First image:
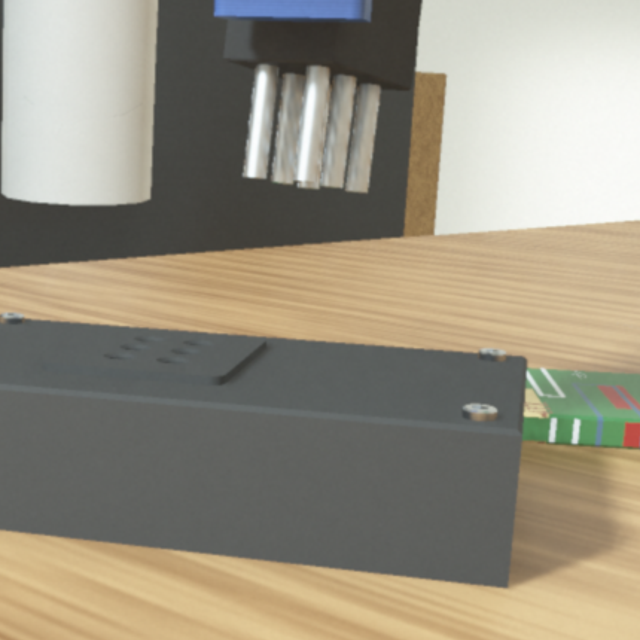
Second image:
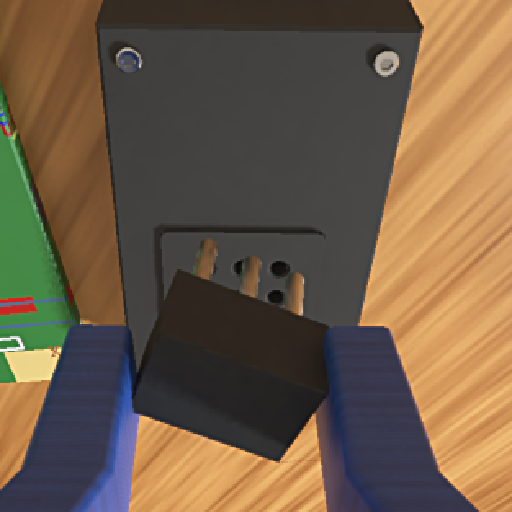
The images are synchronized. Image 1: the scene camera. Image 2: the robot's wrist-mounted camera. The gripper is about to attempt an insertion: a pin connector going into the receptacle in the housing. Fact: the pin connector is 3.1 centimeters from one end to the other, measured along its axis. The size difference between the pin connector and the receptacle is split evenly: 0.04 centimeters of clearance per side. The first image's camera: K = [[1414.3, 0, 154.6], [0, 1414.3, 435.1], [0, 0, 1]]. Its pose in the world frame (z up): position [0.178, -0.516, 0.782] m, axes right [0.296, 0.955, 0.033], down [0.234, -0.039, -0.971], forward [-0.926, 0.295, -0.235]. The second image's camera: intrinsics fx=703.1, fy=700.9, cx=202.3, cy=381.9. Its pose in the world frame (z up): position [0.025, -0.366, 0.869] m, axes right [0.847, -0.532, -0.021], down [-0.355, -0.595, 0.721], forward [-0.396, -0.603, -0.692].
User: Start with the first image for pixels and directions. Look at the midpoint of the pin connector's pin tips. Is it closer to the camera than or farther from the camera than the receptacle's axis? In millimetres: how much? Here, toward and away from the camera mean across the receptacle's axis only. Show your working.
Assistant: The first image: tip at (306,184), receptacle at (160,349)
The second image: tip at (243,280), receptacle at (241,283)
Let g be the gap along the axis, d the offset away from the first image's camera, and s the offset to the right in the first image
s ≈ 20.3 mm
In the first image it looks 24.2 mm out along the axis: 0.98 g + 0.18 d - 0.01 s = 24.2
In the second image it looks 0.4 mm across the axis (right is positive): -0.99 d - 0.14 s = 0.4
Solving: g = 25.5 mm, d = -3.3 mm
Answer: Closer, 3.3 mm
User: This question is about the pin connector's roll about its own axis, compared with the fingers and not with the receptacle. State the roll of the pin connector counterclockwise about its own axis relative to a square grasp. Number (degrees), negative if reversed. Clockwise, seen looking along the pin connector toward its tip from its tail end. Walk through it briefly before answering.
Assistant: Across its tip, its midline runs from (275,182) to (338,187)
Square in the fingers, that would run from (271,181) to (342,188)
So it's rolled about 21° clockwise
Answer: -21
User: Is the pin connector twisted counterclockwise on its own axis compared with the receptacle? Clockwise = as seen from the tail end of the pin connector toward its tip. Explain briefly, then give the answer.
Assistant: Across its tip, its midline runs from (275,182) to (338,187)
Matched to the receptacle, that would run from (271,181) to (342,188)
So it's rolled about 20° clockwise
Answer: No
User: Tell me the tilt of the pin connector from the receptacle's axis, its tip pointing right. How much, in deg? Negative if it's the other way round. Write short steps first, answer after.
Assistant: Tip at (306,184)
20 mm back along its center line: (323,41)
If it were straight, that would be at (314,39)
The difference has a component of 9.8 px right
At about 7.14 px/mm, that's 9.8 / 7.14 = 1.4 mm
Its tail end leans asin(1.4 / 20) = 4° that way, so its tip points left
Answer: -4
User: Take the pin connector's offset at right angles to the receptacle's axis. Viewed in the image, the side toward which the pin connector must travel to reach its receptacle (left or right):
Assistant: Left
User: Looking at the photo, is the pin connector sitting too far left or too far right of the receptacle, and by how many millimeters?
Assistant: Too far right, 20.3 mm
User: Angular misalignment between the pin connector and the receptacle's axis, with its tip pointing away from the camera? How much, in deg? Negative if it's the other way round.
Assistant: -6
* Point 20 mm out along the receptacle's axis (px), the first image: (165,215)
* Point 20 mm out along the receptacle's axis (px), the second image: (242,345)
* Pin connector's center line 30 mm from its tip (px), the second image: (223,400)
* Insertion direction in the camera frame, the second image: [0.02, -0.72, 0.69]
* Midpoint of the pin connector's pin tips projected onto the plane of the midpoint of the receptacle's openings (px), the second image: (241,202)
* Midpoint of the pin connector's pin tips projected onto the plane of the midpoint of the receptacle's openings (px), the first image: (296,359)
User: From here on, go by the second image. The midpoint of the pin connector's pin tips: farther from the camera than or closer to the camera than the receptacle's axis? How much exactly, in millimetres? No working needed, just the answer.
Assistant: Closer, 20.5 mm
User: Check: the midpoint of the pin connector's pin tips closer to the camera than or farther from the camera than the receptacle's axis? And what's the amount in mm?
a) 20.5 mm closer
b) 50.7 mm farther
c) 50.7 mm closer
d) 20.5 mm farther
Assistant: a
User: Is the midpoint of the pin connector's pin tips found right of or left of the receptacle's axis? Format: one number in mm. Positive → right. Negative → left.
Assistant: +0.5
